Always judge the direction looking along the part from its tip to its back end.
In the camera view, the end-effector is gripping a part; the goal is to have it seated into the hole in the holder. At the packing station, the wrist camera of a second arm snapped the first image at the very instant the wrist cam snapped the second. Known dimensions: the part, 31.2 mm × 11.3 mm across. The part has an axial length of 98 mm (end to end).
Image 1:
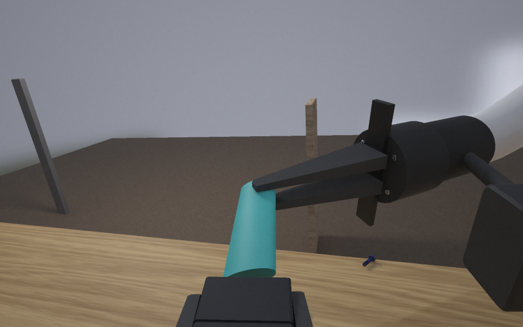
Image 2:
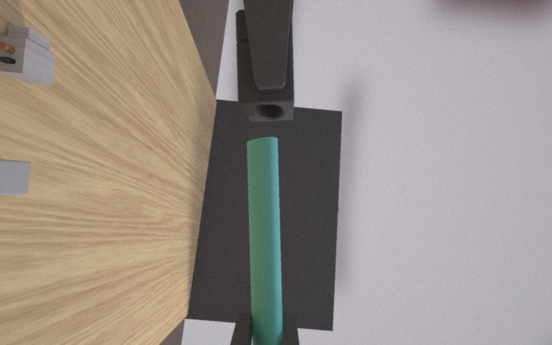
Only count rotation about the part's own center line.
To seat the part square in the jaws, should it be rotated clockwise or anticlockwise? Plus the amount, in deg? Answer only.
Clockwise, 19°
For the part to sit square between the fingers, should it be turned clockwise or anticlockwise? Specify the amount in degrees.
Clockwise, 19°
